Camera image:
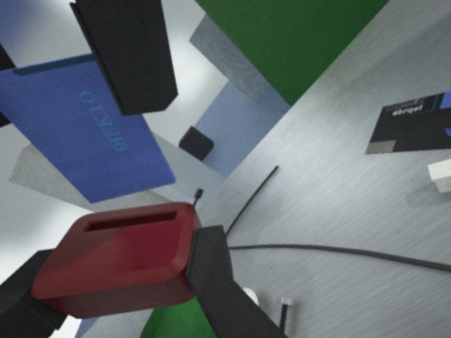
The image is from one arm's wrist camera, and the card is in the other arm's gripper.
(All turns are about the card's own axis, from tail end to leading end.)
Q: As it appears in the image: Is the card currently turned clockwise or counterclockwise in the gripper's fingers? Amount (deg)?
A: counterclockwise, 5°

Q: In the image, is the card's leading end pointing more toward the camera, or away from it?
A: away
